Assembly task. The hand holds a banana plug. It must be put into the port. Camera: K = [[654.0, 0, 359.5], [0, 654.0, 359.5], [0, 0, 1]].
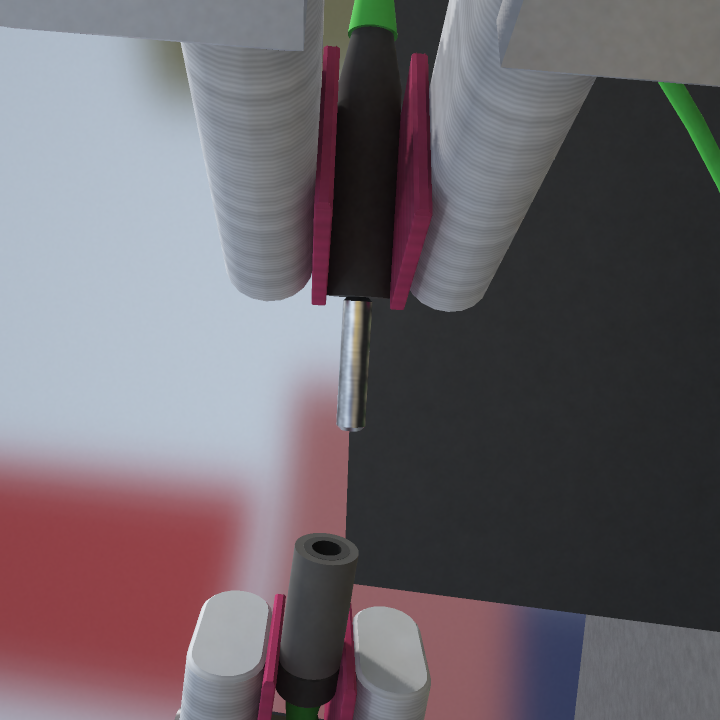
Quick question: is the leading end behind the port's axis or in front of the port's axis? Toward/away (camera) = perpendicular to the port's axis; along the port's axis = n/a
In front
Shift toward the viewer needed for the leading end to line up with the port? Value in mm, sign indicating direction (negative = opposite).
-6.2
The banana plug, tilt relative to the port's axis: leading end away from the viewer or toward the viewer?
Toward
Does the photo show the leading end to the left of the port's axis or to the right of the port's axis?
Right
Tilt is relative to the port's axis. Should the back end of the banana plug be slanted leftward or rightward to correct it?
It should be slanted rightward.
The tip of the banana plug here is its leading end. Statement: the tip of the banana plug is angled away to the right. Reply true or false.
true
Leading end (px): (350,429)
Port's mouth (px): (326,548)
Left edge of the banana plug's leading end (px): (340,429)
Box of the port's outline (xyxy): [312, 541, 341, 555]
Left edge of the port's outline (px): (312,546)
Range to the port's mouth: 10.3 cm
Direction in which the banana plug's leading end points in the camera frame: [-0.06, 1.00, 0.06]
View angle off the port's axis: 62°
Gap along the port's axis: 21.1 mm
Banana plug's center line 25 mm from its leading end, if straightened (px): (379,245)
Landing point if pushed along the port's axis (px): (328,569)
